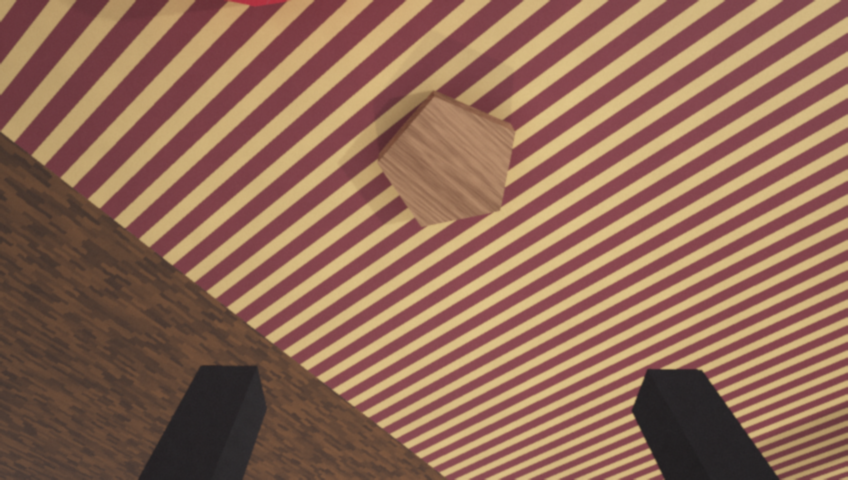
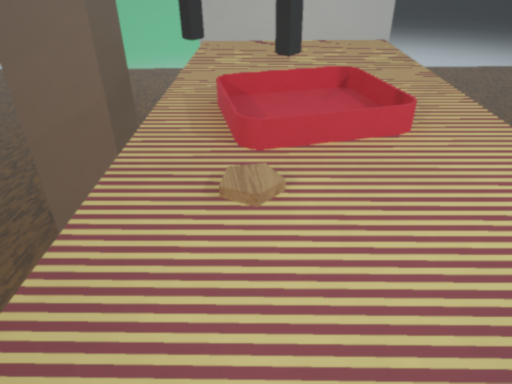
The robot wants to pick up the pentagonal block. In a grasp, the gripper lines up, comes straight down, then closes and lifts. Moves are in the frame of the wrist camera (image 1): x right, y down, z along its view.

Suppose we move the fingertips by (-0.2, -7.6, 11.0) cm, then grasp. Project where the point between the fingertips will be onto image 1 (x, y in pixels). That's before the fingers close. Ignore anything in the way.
(434, 159)

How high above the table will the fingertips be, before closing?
0.6 cm

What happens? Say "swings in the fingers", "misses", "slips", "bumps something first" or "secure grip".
secure grip

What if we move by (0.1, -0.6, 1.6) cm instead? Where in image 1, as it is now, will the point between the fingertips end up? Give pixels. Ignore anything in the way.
(453, 345)
